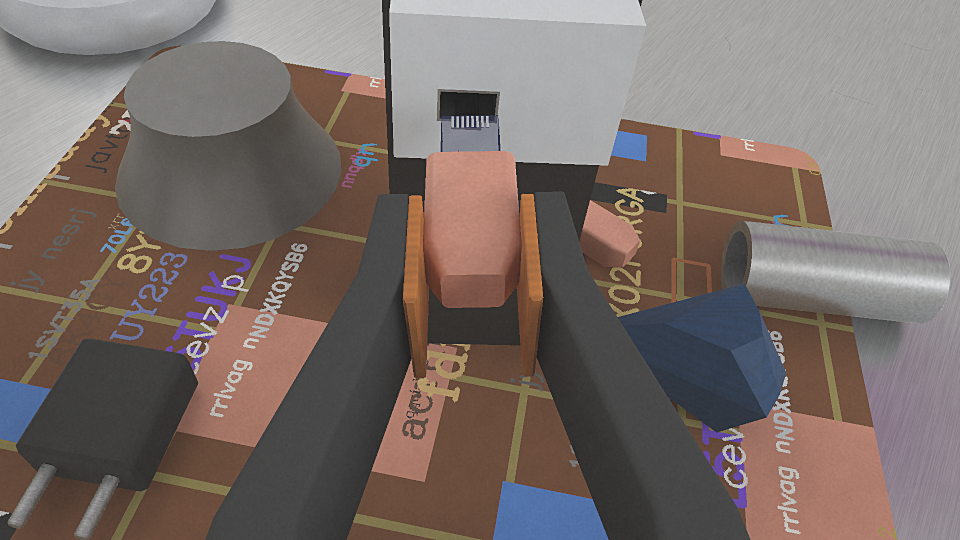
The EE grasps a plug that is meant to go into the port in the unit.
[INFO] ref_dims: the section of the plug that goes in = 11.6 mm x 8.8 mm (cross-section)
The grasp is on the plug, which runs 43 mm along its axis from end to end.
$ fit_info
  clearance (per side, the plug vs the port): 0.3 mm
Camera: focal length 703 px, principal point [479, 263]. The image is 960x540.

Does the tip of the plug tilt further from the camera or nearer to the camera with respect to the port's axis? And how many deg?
0°
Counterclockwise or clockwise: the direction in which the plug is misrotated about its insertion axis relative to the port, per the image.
counterclockwise
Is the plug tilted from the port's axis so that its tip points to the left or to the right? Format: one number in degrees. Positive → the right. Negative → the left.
0
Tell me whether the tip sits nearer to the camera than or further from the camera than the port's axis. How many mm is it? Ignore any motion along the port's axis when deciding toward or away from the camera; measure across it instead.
2.6 mm nearer
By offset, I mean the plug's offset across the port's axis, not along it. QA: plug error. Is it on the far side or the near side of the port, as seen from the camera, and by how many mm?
Near side, 2.6 mm
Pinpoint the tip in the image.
[470, 127]
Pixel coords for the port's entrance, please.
[467, 106]
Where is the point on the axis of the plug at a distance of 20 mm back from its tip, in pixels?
[471, 195]
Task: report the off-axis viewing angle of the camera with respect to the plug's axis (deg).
39
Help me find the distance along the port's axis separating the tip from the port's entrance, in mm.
10.7
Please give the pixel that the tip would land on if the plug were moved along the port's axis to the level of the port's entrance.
[469, 96]
